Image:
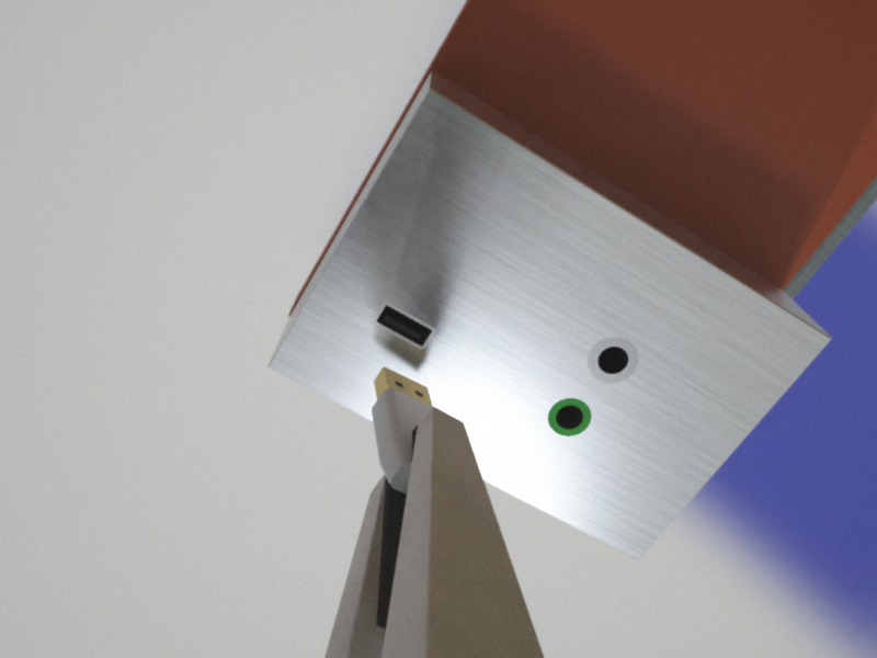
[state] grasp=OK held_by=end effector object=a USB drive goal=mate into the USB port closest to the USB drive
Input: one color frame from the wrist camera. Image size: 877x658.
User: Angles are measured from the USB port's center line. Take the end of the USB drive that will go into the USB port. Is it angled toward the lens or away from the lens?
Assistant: Toward the lens
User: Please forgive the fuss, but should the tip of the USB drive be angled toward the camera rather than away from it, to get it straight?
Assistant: No
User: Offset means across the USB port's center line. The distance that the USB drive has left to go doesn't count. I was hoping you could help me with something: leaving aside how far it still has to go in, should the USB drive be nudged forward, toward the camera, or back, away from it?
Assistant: forward
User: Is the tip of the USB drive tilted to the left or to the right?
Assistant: The tip is tilted to the left.
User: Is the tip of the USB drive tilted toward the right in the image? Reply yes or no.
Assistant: no
